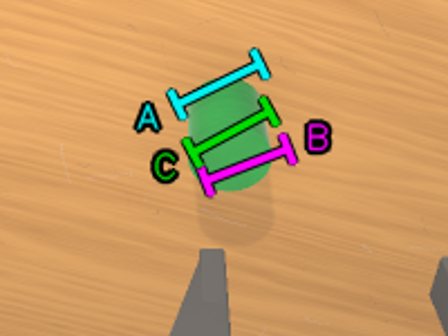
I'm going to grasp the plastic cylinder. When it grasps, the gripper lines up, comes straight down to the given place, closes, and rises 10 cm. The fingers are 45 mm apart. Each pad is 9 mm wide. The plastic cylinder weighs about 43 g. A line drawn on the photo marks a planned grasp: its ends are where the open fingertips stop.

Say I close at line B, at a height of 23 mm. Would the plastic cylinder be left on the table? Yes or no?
Yes
